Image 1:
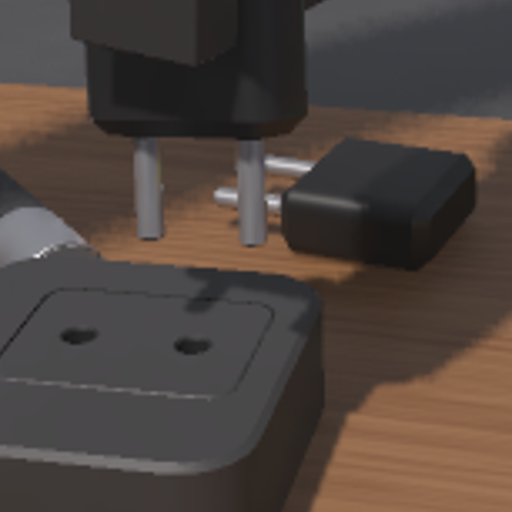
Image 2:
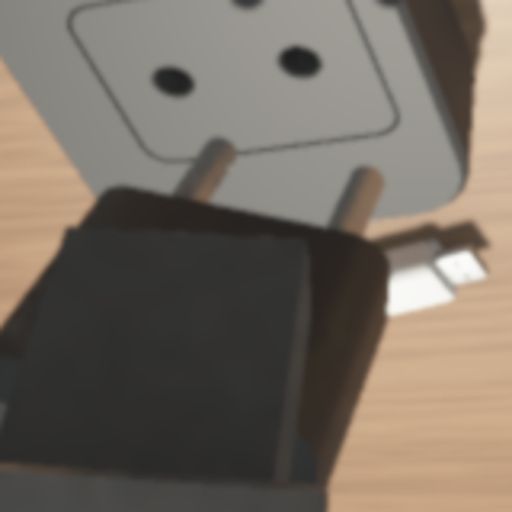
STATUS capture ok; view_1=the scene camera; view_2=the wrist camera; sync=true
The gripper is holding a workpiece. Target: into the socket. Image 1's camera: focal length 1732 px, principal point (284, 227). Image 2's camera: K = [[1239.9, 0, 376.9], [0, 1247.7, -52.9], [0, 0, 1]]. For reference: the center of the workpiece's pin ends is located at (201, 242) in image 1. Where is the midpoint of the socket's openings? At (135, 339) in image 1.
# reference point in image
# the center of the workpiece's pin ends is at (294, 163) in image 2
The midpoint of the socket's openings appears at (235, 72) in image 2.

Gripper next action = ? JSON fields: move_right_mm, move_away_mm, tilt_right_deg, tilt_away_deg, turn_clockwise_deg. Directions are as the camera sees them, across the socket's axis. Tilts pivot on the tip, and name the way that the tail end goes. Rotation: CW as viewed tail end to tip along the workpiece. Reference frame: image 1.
{"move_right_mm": -11.3, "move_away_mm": 3.8, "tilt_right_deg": -1, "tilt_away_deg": -16, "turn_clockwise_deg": -18}
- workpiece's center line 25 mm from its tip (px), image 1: (194, 78)
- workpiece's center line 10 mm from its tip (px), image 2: (267, 212)
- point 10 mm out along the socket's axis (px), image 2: (220, 126)
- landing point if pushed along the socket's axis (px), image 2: (316, 59)
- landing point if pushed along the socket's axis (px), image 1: (207, 346)

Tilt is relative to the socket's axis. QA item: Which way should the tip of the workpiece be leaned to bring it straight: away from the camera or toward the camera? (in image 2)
The tip should be leaned 12° toward the camera.
